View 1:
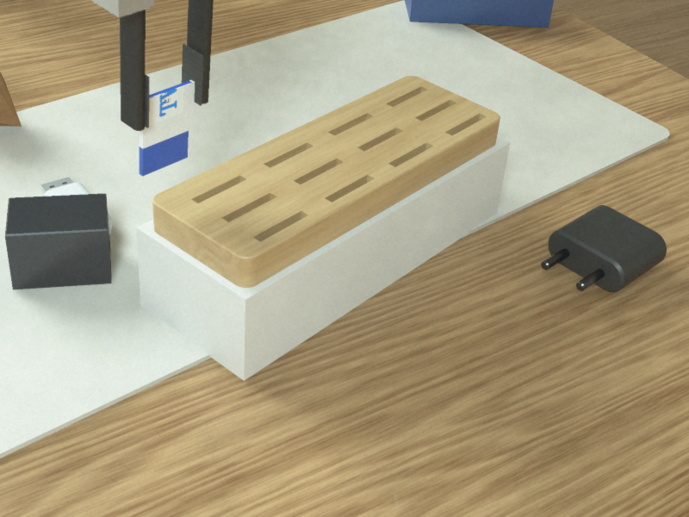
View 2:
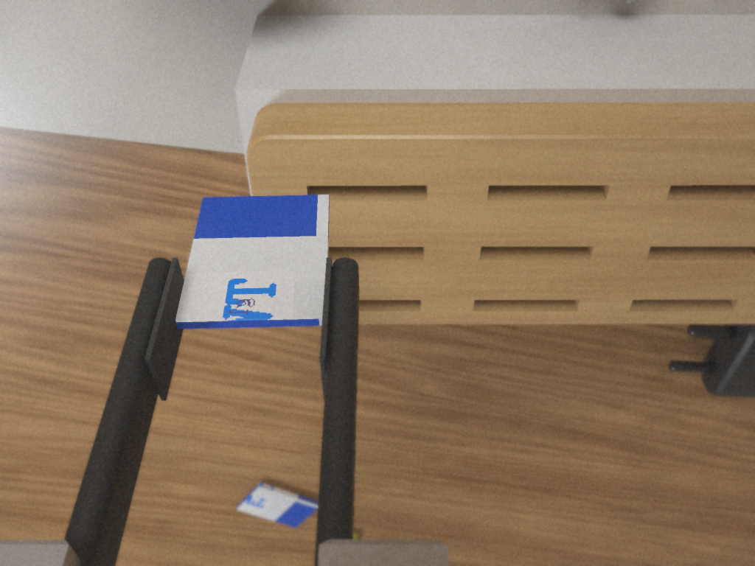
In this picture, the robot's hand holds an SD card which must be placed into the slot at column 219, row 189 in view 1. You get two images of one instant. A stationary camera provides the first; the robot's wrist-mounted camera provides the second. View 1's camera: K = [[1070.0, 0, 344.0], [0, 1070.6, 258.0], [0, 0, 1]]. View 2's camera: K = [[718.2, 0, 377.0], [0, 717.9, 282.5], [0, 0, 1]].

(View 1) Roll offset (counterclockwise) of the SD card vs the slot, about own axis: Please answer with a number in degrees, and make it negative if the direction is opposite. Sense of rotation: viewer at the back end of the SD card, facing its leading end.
0
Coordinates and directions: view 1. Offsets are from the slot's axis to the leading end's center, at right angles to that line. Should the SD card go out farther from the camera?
Yes
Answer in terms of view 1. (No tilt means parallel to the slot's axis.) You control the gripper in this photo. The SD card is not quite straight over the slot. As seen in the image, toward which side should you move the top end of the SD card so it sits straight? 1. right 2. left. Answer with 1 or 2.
2
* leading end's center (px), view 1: (165, 165)
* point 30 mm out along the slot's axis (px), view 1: (219, 122)
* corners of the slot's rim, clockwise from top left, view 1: (191, 199), (240, 175), (246, 179), (198, 203)
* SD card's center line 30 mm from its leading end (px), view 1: (167, 94)
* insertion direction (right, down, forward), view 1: [-0.07, 0.80, 0.59]
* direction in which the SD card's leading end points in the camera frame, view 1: [-0.12, 0.80, 0.59]
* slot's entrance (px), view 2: (367, 193)
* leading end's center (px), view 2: (266, 199)
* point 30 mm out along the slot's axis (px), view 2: (365, 288)
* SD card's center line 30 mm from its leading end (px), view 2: (252, 314)
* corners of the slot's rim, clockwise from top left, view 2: (306, 185), (427, 185), (426, 200), (307, 200)
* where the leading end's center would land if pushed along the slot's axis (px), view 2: (274, 157)
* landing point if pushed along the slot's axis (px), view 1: (166, 197)
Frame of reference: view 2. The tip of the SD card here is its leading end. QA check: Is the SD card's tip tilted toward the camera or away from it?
The tip is tilted 2° toward the camera.
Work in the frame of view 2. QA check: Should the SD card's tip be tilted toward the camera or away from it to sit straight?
The tip should be tilted 2° away from the camera.
